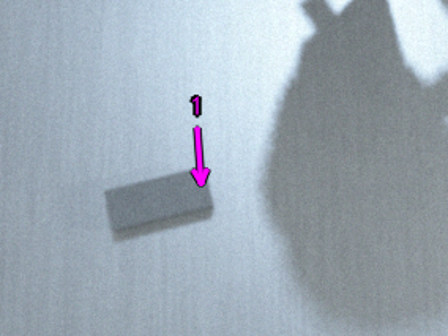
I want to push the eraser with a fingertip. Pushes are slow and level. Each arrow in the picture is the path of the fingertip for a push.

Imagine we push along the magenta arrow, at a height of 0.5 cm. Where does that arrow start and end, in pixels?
From (197, 128) to (201, 183)

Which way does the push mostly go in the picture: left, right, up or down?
down

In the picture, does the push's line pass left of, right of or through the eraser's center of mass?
Right of it

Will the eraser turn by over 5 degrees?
Yes.
